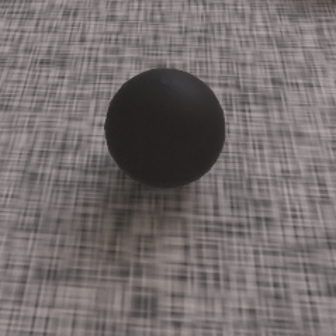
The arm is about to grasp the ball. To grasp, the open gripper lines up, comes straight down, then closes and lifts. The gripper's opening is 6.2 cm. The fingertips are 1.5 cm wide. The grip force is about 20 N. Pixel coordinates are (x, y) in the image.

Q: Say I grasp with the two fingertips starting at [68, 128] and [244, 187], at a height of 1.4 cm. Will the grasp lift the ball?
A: Yes.
